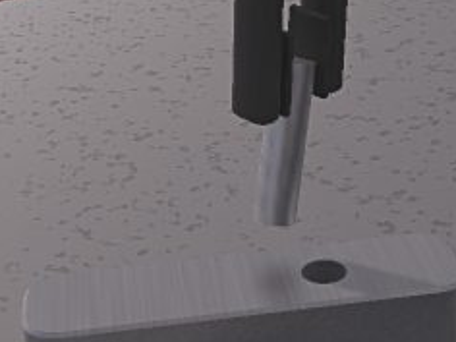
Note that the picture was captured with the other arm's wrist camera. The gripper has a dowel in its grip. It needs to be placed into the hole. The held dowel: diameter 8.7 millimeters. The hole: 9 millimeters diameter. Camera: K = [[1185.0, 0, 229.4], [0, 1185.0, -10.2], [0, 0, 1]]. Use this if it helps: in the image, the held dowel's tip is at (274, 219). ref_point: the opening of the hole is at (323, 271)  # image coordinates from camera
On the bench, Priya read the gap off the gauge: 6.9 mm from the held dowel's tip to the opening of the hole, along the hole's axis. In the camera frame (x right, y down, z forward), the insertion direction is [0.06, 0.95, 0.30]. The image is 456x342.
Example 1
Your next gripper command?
Tilt the dowel's upper end 9 degrees to the left and 12 degrees nearer to the camera, pivoting on its leading end. Shift the dowel 9.3 mm to the right and 8.8 mm nearer to the camera. Then slide it straight in.
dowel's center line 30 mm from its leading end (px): (292, 73)
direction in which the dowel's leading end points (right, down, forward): [-0.12, 0.99, 0.09]
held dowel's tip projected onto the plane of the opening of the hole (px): (275, 250)
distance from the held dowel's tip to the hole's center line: 12.8 mm
